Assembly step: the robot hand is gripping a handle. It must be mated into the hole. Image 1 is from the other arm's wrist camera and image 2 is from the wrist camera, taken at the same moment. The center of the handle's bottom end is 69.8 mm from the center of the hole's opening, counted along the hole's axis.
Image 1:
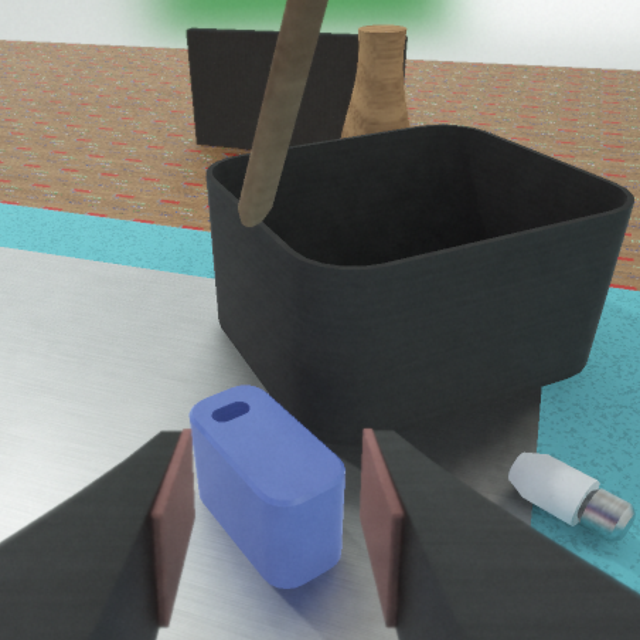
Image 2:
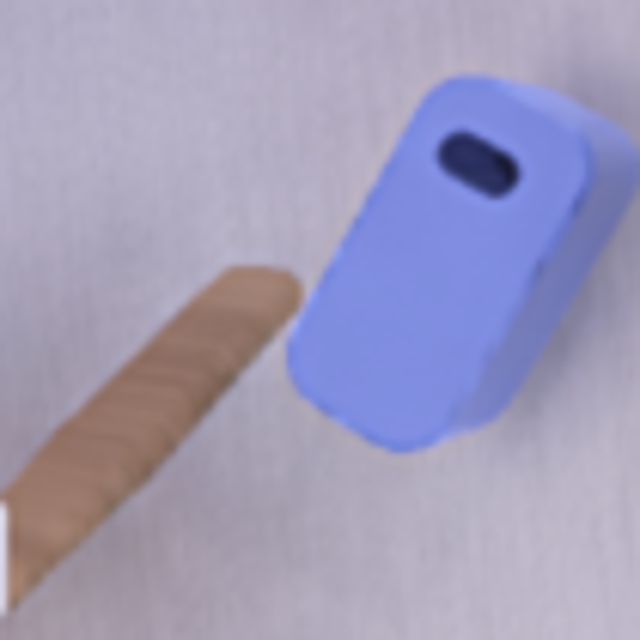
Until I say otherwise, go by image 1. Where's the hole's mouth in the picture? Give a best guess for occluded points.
(231, 411)
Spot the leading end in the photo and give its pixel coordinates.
(251, 221)
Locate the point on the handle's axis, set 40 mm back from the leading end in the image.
(294, 54)
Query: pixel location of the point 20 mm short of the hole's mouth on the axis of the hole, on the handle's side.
(226, 360)
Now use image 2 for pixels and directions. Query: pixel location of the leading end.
(269, 279)
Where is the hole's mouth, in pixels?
(477, 164)
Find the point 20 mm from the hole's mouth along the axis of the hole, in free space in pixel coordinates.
(440, 162)
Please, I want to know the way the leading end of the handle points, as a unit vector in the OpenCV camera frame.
[0.45, -0.29, 0.85]
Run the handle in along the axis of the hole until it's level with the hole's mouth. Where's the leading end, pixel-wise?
(432, 263)
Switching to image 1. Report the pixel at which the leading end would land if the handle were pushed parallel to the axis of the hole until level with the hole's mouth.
(262, 436)
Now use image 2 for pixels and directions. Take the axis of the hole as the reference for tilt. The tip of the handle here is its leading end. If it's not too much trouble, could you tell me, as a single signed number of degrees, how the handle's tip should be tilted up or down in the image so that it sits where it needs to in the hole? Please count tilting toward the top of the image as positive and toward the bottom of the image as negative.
-17°
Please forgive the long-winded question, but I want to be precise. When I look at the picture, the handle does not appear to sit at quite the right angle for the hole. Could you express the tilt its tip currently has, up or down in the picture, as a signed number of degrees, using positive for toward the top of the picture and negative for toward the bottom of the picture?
+17°
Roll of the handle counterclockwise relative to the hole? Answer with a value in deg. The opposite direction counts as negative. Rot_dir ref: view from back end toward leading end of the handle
24
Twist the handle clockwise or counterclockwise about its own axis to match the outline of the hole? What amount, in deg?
clockwise, 24 degrees
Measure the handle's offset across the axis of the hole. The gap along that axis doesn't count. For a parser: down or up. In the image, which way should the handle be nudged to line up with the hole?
up
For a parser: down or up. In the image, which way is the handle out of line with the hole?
down
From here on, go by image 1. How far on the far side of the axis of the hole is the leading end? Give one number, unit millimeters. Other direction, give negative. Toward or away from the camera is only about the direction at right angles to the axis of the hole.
-14
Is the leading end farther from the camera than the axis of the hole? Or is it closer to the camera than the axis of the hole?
closer
